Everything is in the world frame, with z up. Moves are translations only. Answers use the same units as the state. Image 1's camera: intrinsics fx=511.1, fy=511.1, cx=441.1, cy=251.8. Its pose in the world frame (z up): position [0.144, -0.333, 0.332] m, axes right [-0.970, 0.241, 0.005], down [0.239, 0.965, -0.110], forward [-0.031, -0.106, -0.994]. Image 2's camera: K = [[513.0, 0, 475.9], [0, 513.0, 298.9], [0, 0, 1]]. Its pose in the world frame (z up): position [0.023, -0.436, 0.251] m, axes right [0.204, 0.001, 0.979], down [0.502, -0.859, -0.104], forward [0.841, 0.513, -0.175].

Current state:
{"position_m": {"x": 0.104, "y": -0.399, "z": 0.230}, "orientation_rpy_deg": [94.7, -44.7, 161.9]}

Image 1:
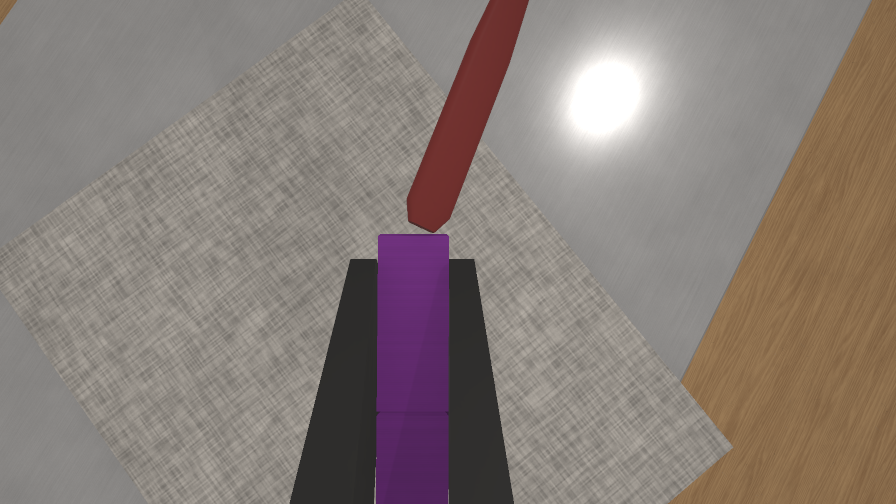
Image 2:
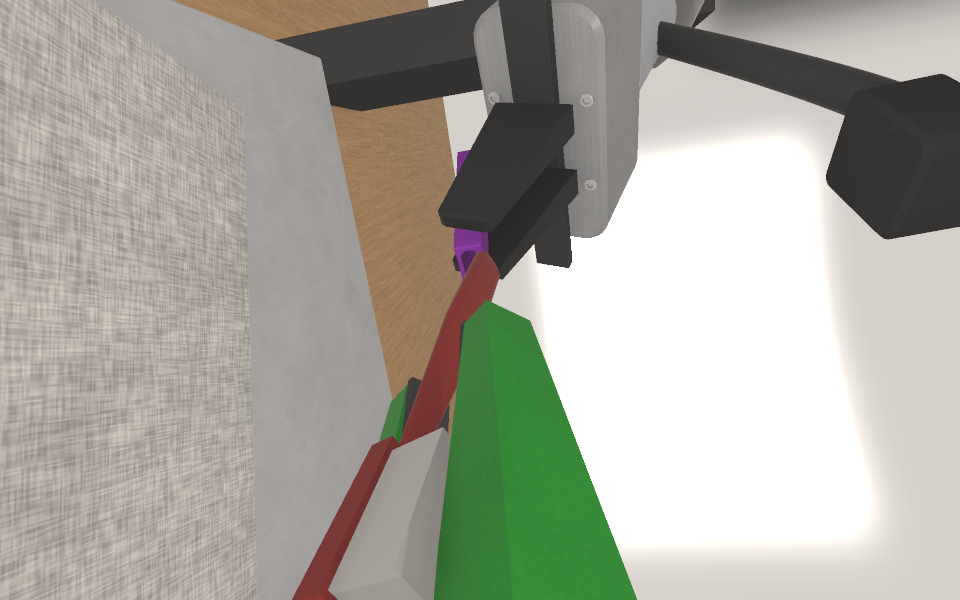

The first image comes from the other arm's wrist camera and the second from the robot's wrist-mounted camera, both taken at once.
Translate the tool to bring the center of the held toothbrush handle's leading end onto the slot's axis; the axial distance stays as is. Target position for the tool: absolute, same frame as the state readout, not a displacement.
{"x": 0.106, "y": -0.400, "z": 0.225}

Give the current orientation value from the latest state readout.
[94.7, -44.7, 161.9]

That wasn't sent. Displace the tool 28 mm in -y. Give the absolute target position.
{"x": 0.104, "y": -0.427, "z": 0.230}
